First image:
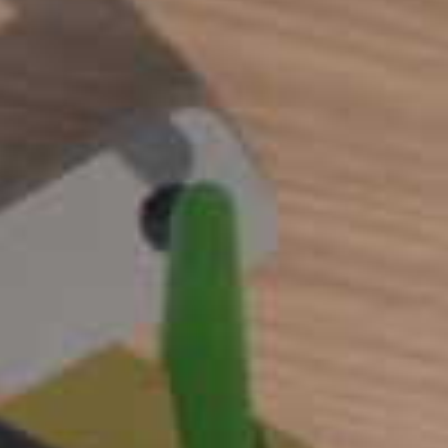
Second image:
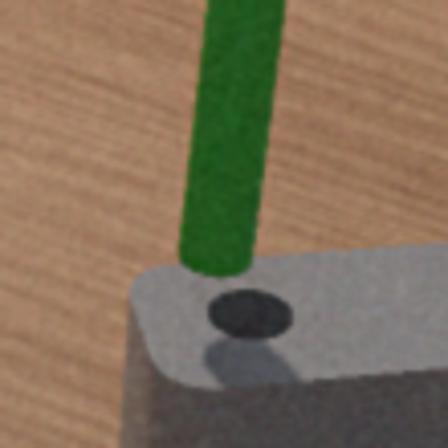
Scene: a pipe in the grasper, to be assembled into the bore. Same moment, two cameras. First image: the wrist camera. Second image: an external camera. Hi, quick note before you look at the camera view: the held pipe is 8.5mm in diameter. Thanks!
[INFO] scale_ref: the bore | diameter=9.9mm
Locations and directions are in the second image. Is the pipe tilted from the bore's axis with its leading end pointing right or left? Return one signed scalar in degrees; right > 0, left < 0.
-2
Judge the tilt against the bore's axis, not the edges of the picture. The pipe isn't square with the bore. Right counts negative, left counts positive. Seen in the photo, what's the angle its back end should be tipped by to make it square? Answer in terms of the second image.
2°
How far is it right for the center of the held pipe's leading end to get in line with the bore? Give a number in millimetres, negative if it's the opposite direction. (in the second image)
5
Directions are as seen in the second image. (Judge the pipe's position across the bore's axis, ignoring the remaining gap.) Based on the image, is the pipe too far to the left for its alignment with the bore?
Yes
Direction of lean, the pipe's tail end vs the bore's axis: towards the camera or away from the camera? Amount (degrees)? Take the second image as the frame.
Away, 2 degrees
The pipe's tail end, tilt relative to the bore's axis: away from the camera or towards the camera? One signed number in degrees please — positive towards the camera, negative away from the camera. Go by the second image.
-2
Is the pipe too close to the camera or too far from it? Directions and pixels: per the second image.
Too close
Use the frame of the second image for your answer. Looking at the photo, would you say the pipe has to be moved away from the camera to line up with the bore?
Yes
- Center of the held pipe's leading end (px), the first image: (204, 213)
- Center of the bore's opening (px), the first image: (174, 219)
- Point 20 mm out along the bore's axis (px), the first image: (174, 256)
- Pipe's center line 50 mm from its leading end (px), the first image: (202, 356)
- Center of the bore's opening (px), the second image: (250, 314)
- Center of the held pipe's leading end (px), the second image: (214, 257)
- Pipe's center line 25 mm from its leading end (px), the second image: (239, 59)
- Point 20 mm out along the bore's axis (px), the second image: (264, 165)
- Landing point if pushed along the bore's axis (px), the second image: (209, 319)
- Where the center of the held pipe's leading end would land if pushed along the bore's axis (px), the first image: (203, 199)
